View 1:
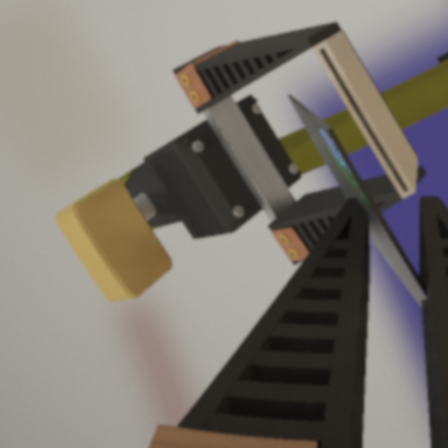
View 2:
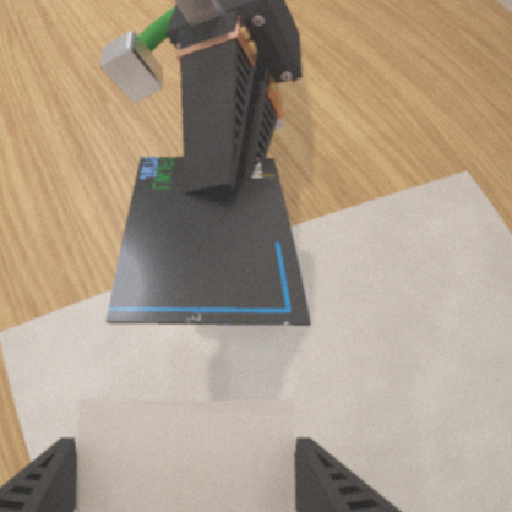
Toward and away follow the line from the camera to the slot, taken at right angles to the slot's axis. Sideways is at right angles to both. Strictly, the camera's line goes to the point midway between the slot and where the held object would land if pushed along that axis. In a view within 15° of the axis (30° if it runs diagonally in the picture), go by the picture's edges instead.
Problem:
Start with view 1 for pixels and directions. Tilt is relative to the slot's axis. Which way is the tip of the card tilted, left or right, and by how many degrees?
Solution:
Left, 13 degrees

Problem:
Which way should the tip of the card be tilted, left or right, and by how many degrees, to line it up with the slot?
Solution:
Right, 13 degrees

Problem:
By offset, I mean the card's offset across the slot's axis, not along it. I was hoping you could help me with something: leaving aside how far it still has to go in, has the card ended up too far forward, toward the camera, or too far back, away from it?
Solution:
back

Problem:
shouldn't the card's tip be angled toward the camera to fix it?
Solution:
yes

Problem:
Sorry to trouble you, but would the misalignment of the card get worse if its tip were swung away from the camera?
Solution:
Yes

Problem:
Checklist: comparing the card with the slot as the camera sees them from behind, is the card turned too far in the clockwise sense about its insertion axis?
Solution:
Yes

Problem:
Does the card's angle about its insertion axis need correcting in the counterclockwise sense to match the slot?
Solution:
Yes.

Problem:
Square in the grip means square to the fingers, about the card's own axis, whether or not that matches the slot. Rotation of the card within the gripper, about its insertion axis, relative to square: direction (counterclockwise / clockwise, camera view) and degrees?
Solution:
counterclockwise, 28°

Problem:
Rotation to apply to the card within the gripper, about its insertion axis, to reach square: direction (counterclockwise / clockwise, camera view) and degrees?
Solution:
clockwise, 28°

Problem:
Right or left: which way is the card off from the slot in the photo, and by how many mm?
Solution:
Left, 2.0 mm

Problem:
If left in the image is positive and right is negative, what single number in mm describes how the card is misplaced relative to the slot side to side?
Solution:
+2.0 mm

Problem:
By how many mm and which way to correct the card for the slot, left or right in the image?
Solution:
2.0 mm right
